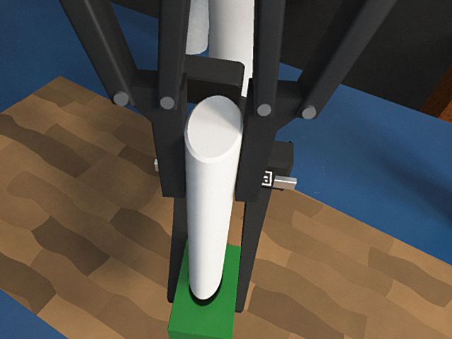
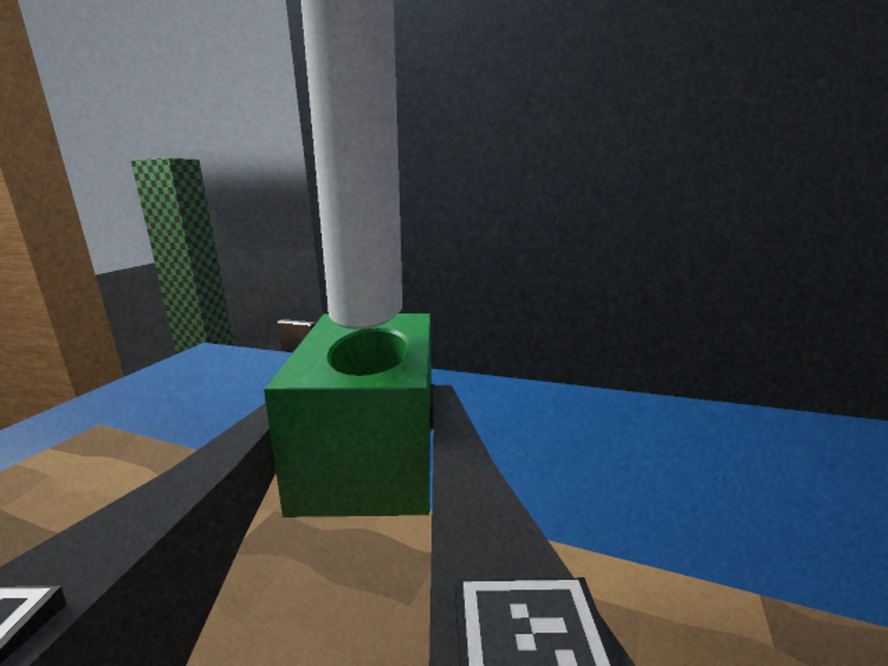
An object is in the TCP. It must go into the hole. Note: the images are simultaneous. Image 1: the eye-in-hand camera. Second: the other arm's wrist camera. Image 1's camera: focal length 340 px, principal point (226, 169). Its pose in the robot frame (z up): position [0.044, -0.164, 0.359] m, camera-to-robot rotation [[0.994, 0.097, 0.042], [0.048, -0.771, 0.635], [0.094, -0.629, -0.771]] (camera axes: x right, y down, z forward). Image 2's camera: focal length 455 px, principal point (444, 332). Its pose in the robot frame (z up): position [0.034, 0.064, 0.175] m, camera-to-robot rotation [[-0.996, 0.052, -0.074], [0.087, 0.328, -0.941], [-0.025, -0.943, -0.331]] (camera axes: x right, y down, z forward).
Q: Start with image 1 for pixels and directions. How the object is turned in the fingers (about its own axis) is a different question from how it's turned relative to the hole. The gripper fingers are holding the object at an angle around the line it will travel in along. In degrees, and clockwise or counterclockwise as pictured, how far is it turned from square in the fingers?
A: 5 degrees, clockwise

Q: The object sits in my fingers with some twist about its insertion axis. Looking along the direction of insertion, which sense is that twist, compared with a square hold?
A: Clockwise

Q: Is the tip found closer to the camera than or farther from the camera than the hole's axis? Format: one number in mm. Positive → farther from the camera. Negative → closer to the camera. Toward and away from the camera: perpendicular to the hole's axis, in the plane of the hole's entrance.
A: -1.4
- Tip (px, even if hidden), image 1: (205, 272)
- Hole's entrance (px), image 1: (205, 277)
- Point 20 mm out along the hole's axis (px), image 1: (205, 265)
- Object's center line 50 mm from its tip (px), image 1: (207, 236)
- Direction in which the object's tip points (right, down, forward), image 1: [-0.07, 0.64, 0.76]
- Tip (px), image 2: (367, 310)
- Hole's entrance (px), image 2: (369, 348)
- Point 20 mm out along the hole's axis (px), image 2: (366, 285)
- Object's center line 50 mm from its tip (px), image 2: (356, 132)
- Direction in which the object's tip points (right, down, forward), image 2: [0.00, 0.94, 0.34]
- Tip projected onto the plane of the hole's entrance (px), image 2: (369, 346)
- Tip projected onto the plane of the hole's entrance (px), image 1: (205, 279)
